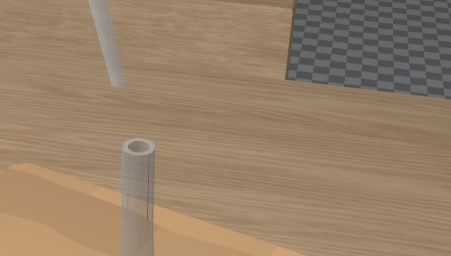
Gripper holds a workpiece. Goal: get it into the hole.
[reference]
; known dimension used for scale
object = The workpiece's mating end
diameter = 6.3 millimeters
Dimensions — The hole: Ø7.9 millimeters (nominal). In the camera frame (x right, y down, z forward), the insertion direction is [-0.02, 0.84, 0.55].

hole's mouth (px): (138, 146)
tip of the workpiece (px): (118, 82)
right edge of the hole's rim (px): (149, 146)
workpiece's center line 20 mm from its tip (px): (105, 31)
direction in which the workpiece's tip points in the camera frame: [0.20, 0.81, 0.55]
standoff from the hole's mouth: 26.6 mm
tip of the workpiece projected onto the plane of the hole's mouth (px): (118, 146)
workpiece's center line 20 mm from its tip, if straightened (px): (118, 30)
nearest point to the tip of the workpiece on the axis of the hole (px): (139, 82)
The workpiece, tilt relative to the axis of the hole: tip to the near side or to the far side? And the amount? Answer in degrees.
0°
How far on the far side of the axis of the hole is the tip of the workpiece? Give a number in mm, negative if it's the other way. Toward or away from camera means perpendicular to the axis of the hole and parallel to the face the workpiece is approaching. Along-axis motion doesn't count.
-0.2
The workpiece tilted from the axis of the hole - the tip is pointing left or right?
right
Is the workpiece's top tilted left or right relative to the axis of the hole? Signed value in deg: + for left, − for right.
13
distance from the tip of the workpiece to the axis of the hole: 7.4 mm
